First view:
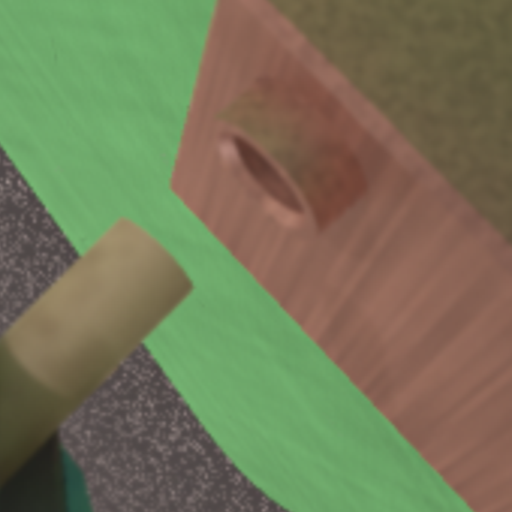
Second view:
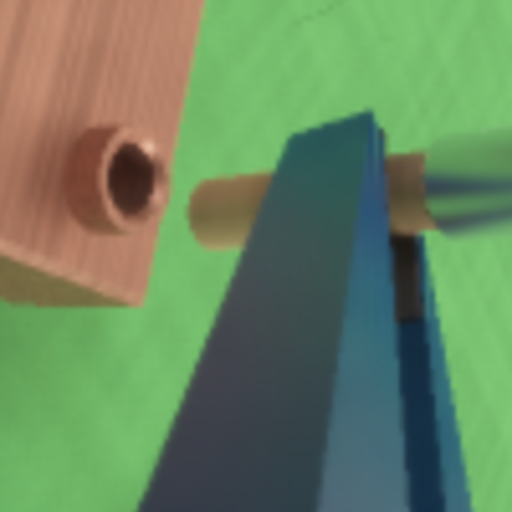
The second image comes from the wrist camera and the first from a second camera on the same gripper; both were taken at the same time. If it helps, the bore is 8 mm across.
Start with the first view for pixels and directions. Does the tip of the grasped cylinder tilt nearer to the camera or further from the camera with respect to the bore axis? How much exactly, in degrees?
2° nearer
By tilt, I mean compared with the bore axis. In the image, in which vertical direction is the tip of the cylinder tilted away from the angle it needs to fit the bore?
Up
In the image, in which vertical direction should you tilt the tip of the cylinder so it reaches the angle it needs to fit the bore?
Down
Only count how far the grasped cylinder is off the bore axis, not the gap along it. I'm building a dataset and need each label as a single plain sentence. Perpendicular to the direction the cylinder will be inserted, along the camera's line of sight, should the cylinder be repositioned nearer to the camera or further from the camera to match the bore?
It should be repositioned further from the camera.
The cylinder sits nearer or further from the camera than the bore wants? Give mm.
Nearer, 4.1 mm.
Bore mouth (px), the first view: [261, 180]
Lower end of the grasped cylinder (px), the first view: [156, 254]
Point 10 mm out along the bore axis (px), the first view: [165, 262]
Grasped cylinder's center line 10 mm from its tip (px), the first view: [61, 349]
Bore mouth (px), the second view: [137, 178]
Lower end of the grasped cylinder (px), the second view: [211, 214]
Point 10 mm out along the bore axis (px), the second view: [209, 176]
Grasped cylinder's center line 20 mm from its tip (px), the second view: [367, 197]
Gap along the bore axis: 11.0 mm
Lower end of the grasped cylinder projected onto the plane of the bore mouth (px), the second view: [131, 216]
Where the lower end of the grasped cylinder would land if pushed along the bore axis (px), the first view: [265, 160]
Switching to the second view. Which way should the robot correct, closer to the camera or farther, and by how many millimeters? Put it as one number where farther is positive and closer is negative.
+1.0 mm
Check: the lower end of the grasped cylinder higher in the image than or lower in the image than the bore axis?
Lower
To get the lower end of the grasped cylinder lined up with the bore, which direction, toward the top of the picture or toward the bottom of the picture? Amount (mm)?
4.1 mm up
